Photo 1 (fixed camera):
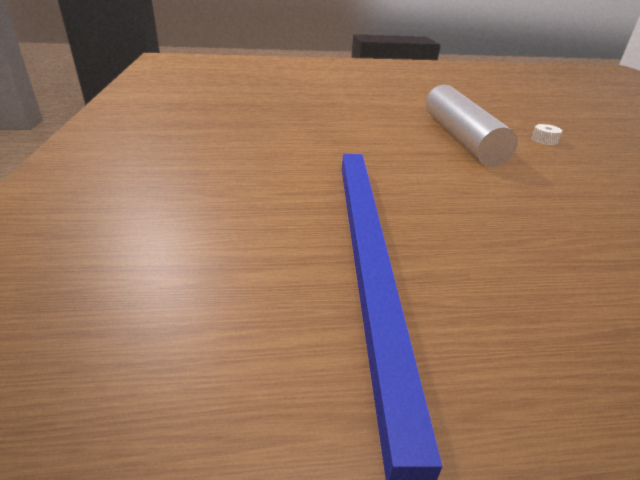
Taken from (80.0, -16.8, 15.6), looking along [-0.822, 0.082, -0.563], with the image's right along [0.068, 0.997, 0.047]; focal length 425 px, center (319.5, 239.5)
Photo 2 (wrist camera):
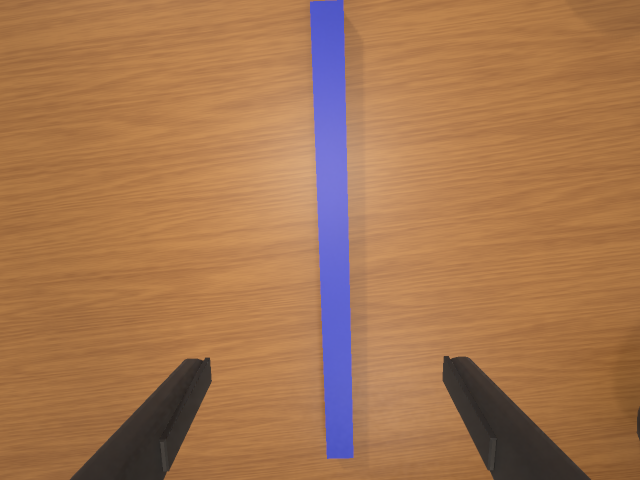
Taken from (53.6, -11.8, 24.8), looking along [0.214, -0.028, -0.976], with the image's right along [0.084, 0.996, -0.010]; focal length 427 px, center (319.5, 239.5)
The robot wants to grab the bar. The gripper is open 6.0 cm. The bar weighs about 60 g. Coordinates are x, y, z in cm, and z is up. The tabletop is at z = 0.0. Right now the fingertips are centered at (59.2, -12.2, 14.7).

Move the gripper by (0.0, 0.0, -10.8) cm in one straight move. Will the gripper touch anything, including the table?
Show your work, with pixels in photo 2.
Path of the gripper's tip: (326, 368) to (325, 259)
Height above the table: 14.7 cm to 3.9 cm
Nothing is in the way.
Answer: No.
